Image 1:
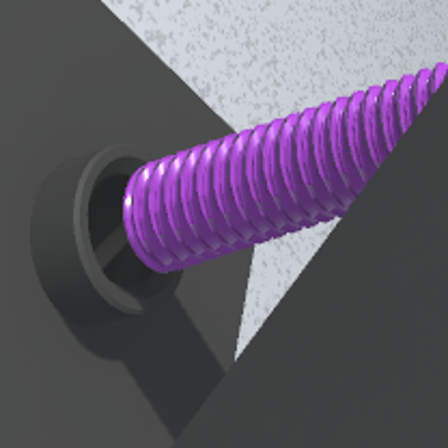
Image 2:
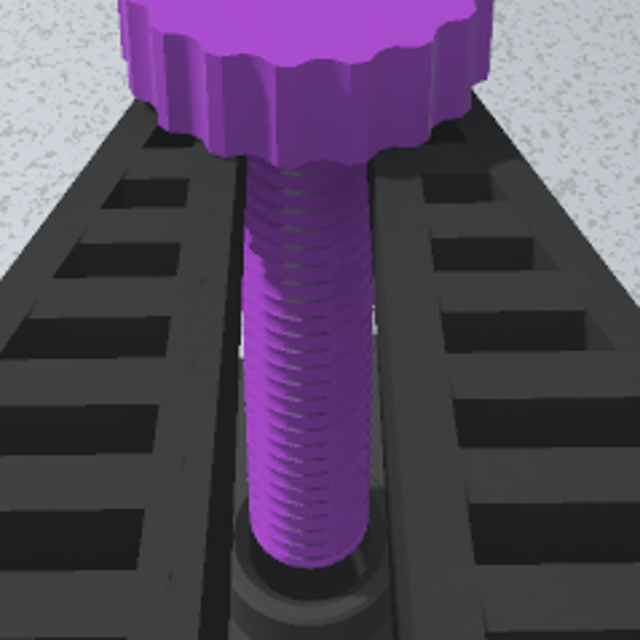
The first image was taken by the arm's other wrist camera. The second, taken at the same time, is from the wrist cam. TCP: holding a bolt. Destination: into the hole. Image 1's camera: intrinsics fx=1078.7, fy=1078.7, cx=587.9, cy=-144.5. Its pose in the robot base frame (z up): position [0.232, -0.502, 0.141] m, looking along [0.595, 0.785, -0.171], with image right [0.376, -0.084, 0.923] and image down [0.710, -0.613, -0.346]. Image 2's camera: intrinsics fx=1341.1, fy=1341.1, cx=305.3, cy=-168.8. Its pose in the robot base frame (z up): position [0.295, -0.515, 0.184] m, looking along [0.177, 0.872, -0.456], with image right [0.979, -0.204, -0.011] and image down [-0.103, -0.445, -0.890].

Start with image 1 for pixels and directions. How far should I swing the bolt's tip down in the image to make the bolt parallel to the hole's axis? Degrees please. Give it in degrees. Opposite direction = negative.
0
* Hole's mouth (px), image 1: [137, 225]
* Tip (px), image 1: [156, 218]
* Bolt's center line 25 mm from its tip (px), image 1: [363, 149]
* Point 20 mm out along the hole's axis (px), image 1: [299, 171]
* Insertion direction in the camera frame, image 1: [-0.92, 0.35, 0.17]
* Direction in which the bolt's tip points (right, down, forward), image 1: [-0.93, 0.34, 0.16]
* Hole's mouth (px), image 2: [310, 532]
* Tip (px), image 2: [309, 515]
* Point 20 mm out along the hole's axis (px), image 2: [307, 390]
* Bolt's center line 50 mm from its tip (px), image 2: [306, 105]
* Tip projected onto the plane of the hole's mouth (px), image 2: [309, 531]
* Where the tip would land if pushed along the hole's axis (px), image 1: [137, 224]
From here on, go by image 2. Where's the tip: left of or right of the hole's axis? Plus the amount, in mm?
0.0 mm
